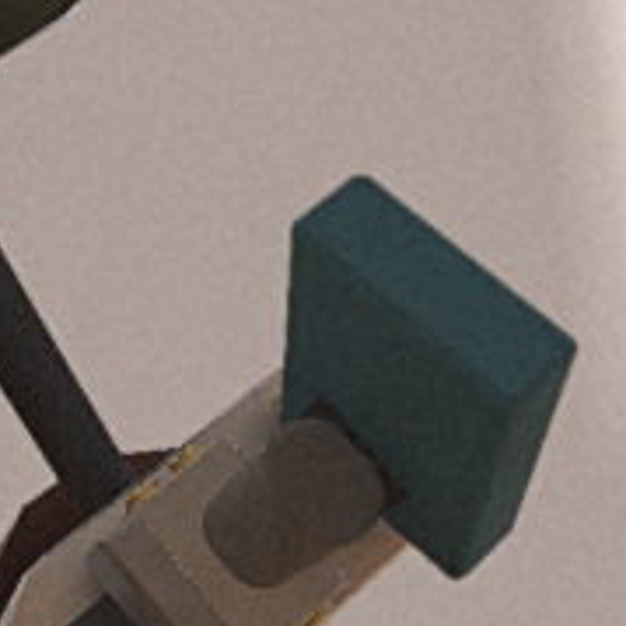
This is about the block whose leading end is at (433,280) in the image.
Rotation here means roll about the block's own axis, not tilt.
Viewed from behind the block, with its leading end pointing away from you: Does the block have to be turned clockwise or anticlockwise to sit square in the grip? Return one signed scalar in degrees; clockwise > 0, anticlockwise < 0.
-2
